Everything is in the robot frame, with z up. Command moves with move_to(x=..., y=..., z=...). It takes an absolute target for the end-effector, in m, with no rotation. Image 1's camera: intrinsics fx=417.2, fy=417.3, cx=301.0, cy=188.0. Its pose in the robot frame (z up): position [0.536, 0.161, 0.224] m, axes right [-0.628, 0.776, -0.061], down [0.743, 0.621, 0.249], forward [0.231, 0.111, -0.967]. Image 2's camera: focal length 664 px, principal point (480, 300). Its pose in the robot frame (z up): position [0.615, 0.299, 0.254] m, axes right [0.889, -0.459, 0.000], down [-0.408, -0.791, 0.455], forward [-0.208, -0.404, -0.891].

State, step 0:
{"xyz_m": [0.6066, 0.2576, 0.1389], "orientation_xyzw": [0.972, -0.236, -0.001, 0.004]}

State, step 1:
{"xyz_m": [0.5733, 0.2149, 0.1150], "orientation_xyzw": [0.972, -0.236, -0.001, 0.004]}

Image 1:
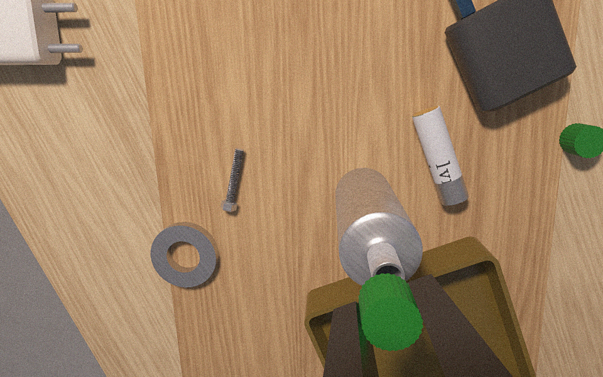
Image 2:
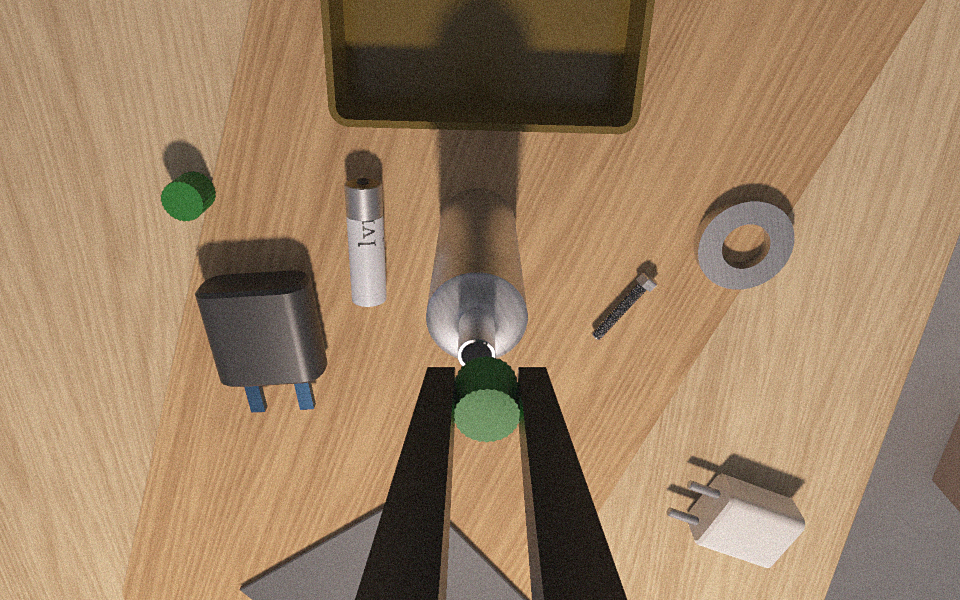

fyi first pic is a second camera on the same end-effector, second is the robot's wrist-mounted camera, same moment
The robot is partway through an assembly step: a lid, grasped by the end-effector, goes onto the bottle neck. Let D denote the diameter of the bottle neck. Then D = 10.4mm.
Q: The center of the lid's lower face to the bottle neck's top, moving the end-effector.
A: move_to(x=0.5713, y=0.2165, z=0.1029)
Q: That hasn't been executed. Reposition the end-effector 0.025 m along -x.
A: move_to(x=0.5483, y=0.2149, z=0.1150)
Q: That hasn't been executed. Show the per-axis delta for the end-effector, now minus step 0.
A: [-0.0333, -0.0427, -0.0239]
